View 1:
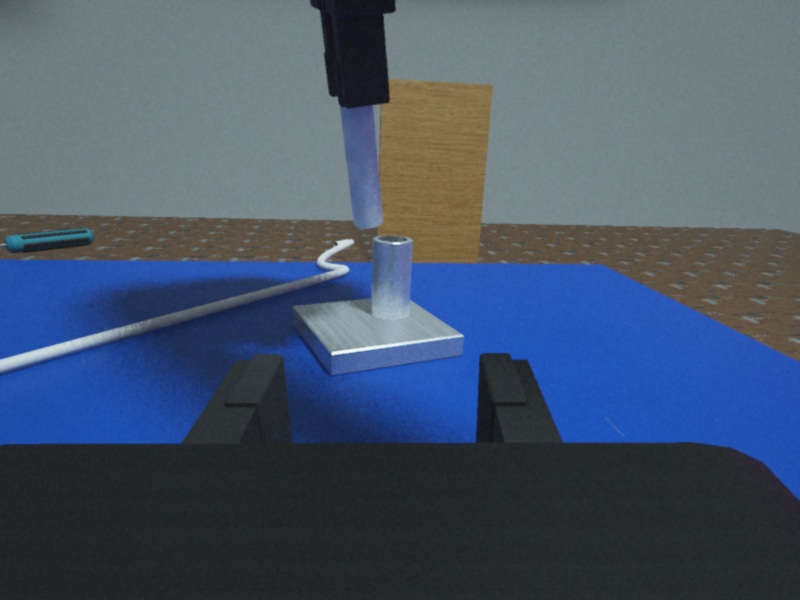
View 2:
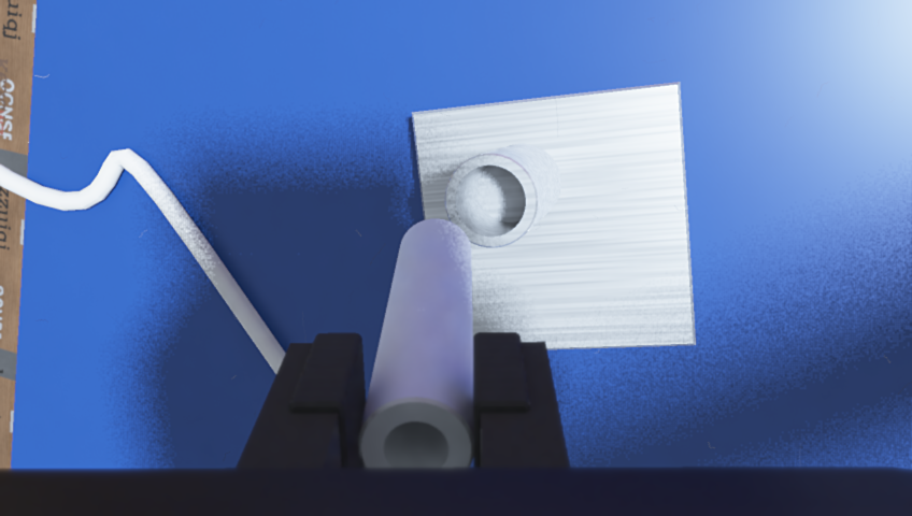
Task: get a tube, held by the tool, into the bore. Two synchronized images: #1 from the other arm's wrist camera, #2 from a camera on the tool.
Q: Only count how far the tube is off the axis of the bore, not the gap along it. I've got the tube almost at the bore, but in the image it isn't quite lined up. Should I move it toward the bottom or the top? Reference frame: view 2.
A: top

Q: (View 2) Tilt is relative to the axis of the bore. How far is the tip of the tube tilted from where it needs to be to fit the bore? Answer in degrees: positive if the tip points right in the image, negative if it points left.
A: -13°

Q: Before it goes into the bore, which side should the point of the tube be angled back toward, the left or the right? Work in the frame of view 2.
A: It should be angled back toward the right.

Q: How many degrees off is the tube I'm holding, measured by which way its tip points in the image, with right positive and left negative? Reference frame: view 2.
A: -13°

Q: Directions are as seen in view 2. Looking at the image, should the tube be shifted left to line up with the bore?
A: No

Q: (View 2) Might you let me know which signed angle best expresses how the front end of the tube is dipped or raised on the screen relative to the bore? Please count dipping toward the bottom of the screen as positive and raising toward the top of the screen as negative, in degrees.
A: -10°

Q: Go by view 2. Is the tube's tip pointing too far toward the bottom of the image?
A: No
